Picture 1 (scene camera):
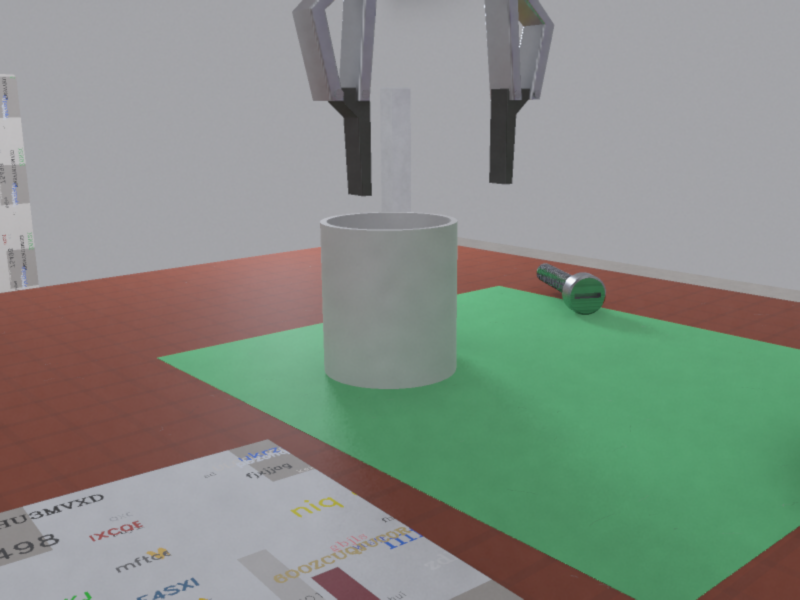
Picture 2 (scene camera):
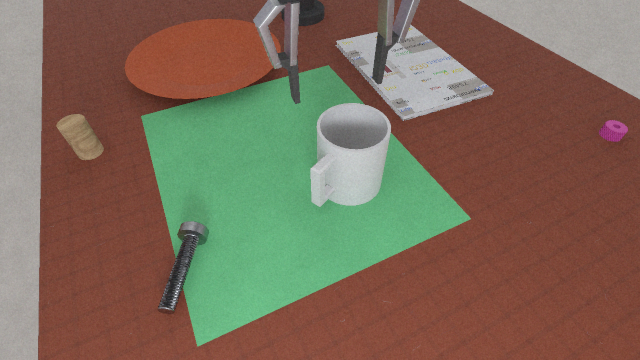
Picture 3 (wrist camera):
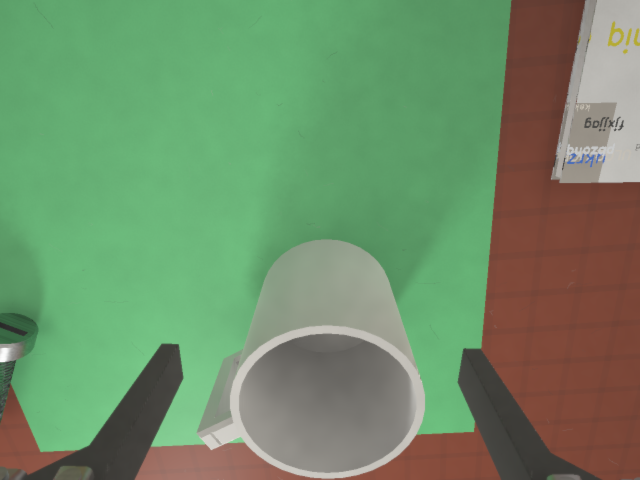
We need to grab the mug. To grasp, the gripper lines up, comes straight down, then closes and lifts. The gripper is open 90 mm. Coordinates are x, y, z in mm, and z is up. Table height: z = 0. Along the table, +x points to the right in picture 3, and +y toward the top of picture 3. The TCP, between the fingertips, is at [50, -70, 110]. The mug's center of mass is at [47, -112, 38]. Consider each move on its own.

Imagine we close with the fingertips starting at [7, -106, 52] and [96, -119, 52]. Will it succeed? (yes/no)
yes

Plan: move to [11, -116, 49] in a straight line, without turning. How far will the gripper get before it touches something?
About 30 mm

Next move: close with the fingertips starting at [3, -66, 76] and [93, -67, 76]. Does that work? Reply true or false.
false

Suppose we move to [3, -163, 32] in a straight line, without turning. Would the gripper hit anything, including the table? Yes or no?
Yes

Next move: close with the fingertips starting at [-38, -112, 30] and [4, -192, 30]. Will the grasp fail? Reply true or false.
true

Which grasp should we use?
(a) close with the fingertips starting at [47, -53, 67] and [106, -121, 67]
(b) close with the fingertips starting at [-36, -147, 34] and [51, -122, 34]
(b)

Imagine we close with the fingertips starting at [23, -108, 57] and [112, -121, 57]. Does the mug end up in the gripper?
No.

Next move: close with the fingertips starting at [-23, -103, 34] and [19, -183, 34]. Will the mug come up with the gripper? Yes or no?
Yes

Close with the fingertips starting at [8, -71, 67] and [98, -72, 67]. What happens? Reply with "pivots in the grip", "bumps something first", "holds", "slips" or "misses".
slips

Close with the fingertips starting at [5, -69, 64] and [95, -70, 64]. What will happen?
It slips out as the fingers close.

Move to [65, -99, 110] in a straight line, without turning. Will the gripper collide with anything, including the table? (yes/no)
no

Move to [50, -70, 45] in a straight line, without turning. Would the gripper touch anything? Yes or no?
No

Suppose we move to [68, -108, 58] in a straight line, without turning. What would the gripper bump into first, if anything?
The mug
